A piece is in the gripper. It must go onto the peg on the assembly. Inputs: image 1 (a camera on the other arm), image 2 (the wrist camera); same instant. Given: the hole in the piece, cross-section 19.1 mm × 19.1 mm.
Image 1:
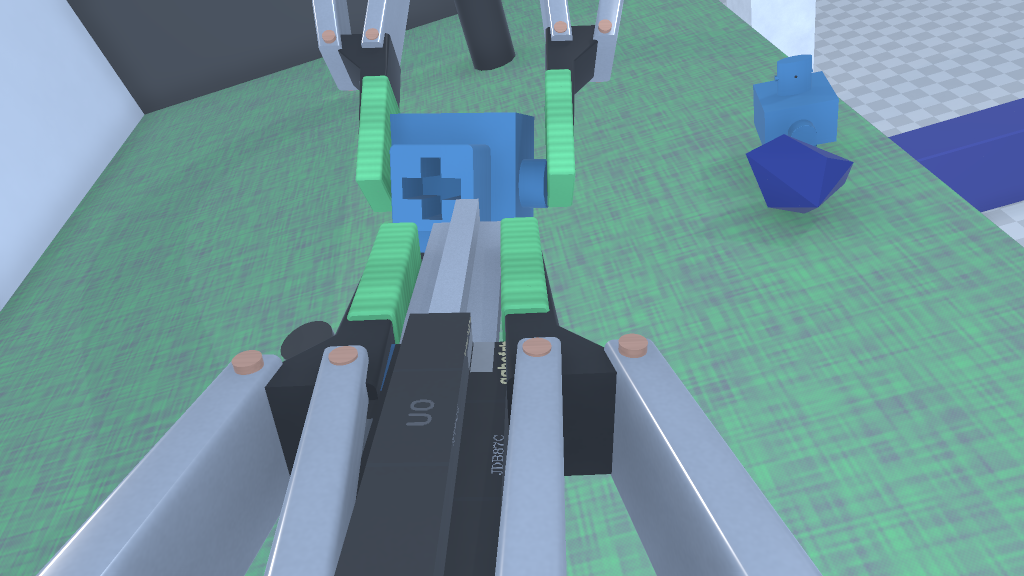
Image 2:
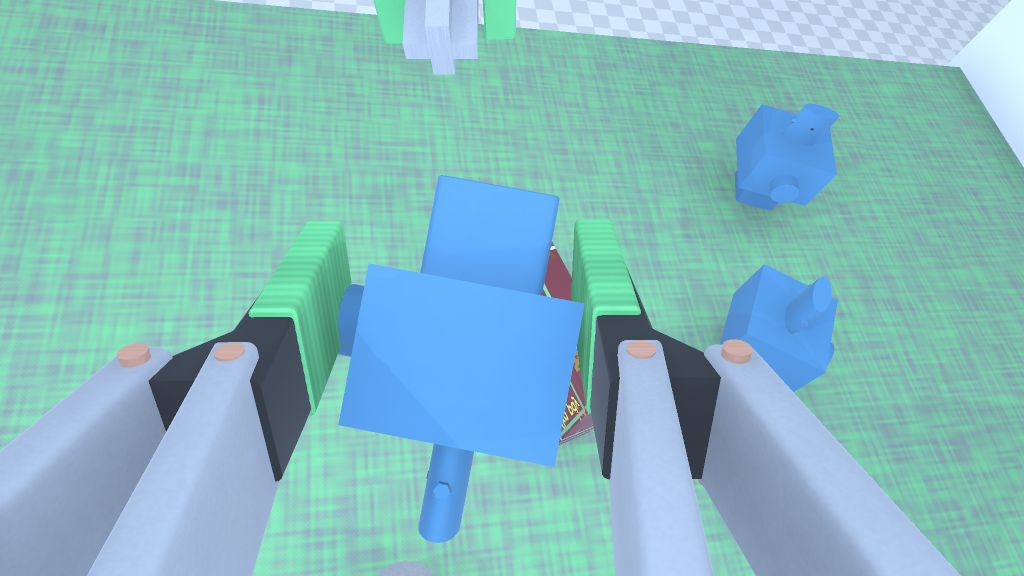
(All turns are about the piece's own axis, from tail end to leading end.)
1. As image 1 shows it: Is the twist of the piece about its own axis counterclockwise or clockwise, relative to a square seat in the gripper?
Clockwise
